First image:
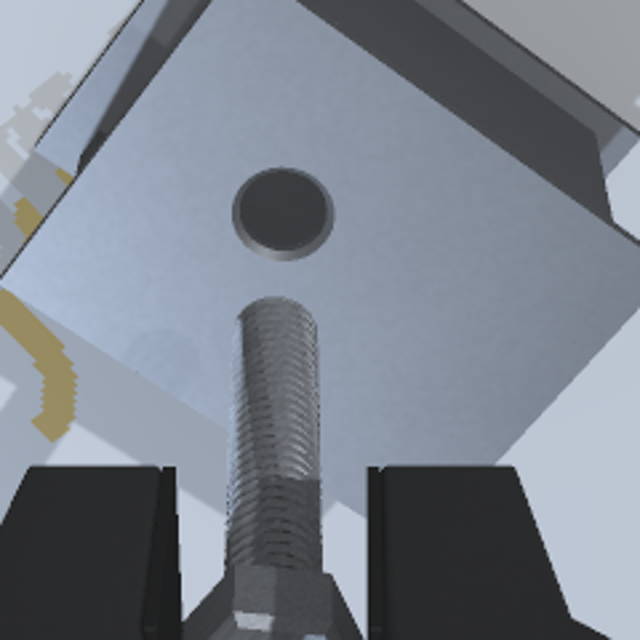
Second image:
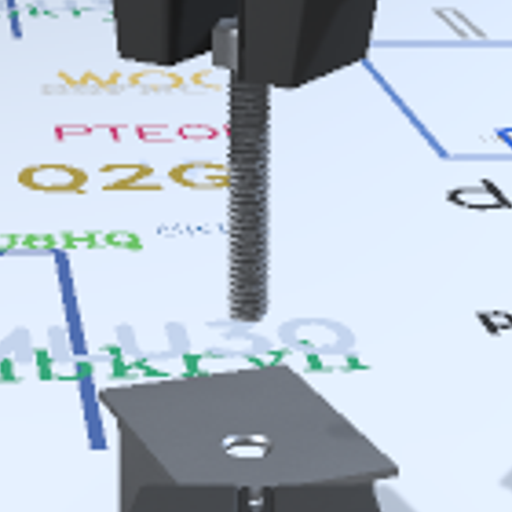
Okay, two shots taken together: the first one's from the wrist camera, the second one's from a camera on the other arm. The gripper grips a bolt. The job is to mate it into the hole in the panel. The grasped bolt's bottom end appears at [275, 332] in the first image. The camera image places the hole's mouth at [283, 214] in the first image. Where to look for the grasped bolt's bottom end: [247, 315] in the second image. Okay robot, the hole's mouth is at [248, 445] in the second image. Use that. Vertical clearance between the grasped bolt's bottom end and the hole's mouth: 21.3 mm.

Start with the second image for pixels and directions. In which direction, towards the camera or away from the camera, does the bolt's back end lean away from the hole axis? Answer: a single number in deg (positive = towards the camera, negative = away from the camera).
-1
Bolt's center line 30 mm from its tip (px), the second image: [249, 109]
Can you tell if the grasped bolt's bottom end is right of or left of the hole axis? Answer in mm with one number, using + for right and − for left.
-1
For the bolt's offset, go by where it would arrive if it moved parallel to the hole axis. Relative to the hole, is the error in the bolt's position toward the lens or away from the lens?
Toward the lens
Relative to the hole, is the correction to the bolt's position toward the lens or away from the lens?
Away from the lens
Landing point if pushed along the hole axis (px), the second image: [244, 448]
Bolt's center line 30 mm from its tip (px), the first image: [273, 574]
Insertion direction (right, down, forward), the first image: [0.00, -0.54, 0.84]
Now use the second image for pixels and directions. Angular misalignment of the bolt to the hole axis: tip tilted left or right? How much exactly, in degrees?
Right, 1°
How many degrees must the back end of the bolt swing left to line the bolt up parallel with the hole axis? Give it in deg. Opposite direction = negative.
-1
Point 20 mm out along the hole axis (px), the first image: [276, 339]
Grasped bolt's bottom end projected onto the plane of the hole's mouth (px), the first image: [282, 200]
